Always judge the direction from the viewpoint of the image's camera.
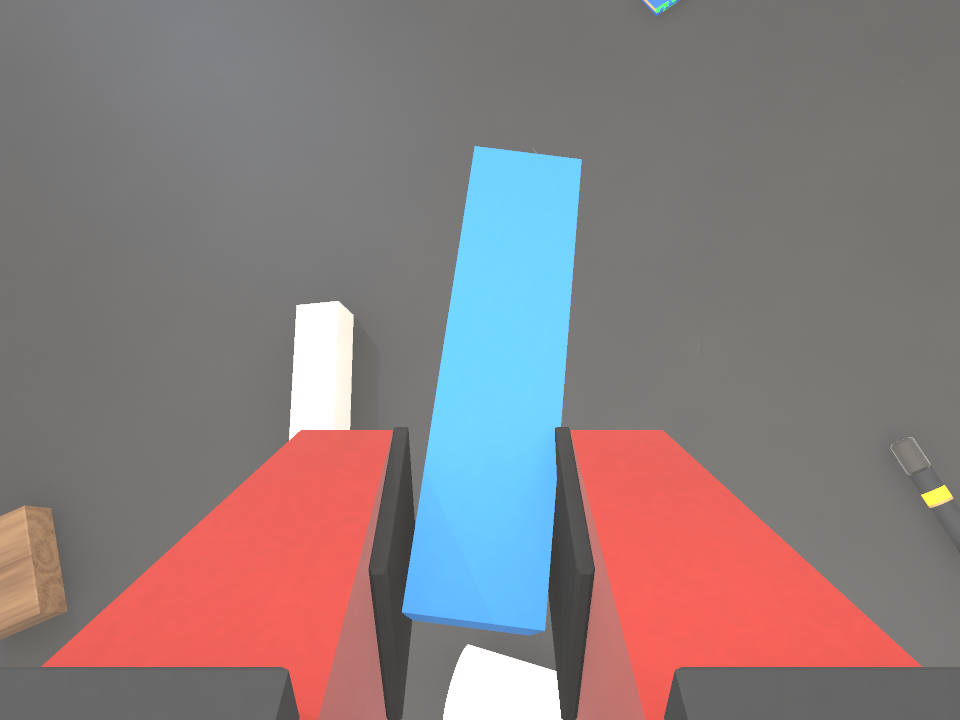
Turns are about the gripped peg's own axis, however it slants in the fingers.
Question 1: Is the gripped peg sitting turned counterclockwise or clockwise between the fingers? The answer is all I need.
Clockwise
